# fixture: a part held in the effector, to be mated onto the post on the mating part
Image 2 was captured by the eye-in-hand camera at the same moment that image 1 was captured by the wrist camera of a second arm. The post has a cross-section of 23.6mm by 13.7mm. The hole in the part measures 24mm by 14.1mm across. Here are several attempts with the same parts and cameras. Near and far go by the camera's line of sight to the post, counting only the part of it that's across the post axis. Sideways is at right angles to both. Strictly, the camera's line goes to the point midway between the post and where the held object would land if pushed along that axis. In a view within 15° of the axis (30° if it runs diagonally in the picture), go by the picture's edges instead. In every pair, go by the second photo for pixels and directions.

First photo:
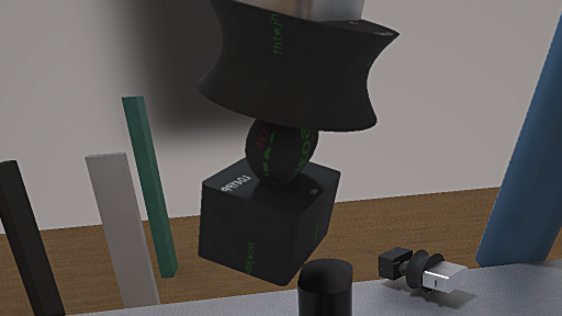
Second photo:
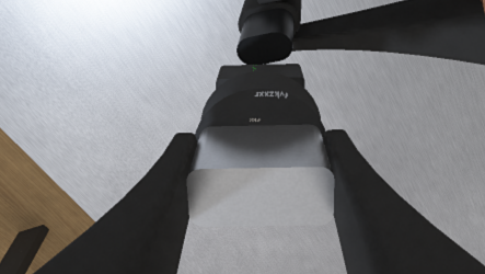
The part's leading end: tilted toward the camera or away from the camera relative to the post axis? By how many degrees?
16 degrees away
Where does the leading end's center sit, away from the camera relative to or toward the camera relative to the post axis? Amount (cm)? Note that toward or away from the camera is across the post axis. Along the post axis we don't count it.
1.63 cm away
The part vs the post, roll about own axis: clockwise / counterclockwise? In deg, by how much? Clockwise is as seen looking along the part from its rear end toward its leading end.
14 degrees clockwise
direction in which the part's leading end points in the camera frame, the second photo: [0.02, -0.26, 0.96]

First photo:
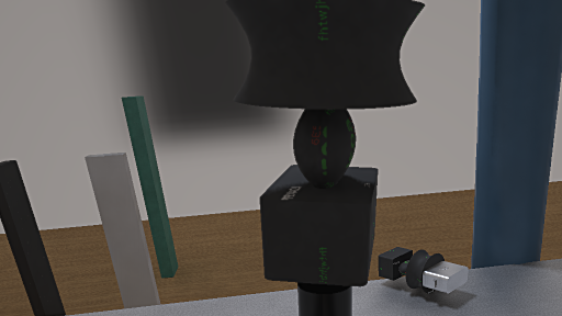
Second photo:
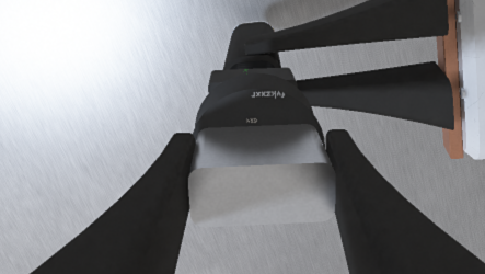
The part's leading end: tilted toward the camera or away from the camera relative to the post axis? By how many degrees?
2 degrees away
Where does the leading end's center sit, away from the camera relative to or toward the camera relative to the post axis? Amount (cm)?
0.01 cm away
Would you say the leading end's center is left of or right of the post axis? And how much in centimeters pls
0.01 cm right
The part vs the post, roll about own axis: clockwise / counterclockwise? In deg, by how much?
5 degrees clockwise
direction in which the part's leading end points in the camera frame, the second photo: [-0.03, -0.23, 0.97]

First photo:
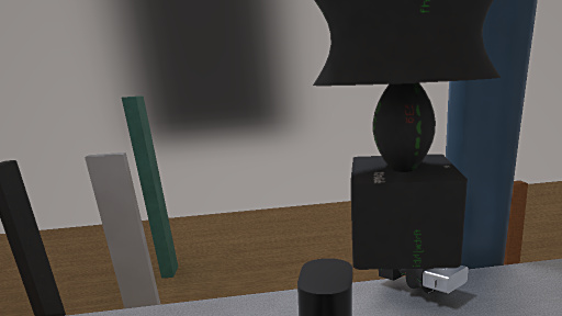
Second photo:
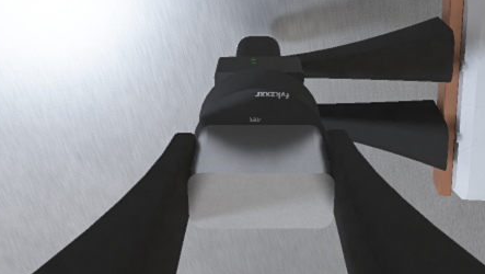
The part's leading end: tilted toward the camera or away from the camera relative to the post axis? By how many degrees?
2 degrees toward
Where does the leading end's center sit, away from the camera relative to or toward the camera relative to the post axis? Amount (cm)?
1.89 cm toward
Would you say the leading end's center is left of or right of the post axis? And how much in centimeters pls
0.03 cm right
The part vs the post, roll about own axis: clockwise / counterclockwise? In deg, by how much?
0 degrees
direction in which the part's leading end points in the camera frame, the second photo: [0.01, -0.32, 0.95]

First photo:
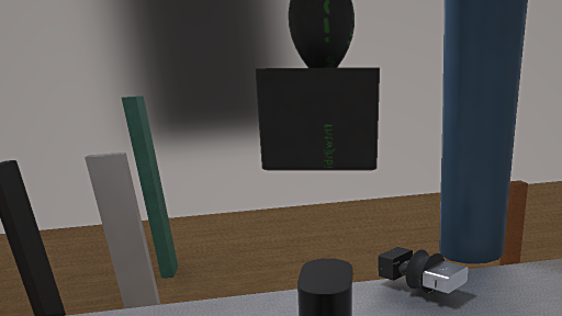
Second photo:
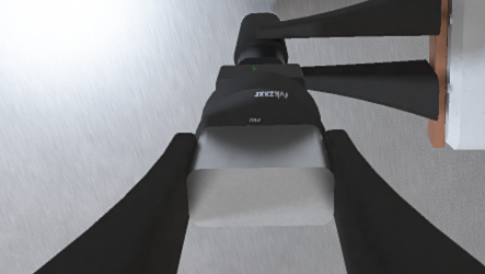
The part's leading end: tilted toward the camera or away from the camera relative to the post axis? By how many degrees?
0 degrees
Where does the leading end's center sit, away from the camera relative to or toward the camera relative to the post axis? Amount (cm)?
0.00 cm
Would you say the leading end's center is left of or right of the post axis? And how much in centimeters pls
0.00 cm
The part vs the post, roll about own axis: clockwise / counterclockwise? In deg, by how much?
0 degrees
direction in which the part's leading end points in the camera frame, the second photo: [0.02, -0.26, 0.96]

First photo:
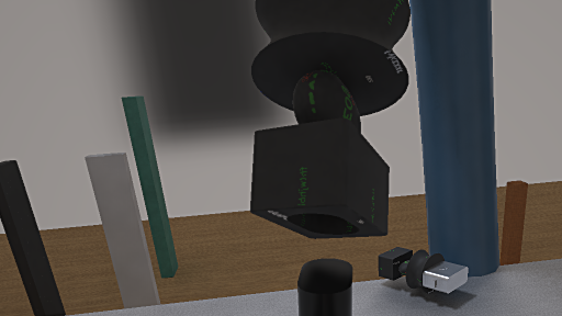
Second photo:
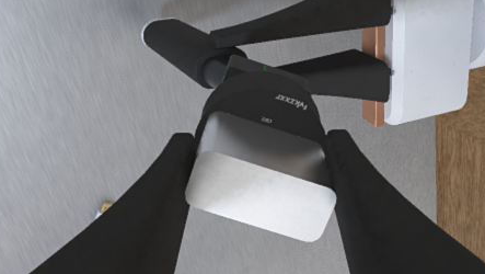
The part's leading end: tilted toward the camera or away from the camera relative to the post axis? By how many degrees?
25 degrees away
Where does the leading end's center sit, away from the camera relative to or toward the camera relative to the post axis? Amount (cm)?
0.01 cm away
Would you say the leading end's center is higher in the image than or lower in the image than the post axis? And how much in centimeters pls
0.01 cm lower
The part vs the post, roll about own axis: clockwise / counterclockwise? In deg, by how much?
20 degrees clockwise
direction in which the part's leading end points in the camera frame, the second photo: [0.02, -0.26, 0.96]
